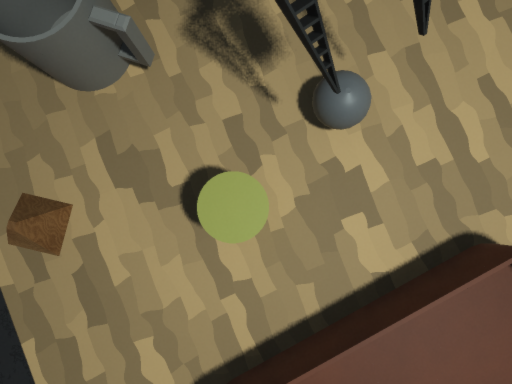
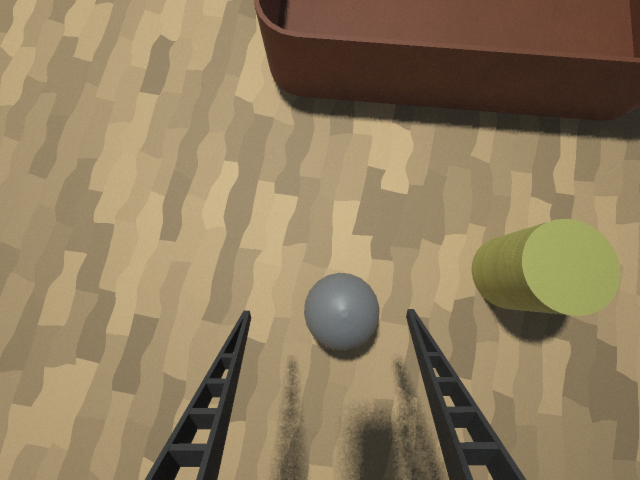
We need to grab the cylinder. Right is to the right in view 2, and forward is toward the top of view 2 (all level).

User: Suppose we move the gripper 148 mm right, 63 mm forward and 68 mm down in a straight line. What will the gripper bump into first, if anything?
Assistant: The cylinder
